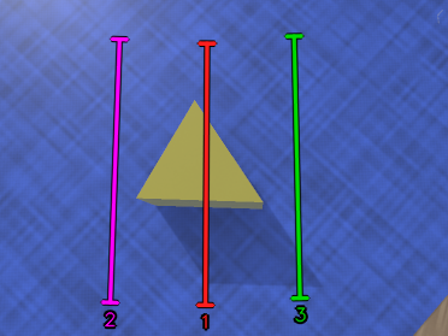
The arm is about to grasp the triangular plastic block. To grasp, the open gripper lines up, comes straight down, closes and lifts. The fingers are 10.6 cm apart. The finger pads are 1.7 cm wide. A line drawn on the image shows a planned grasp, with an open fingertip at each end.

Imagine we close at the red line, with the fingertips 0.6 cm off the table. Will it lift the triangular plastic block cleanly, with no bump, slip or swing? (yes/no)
yes
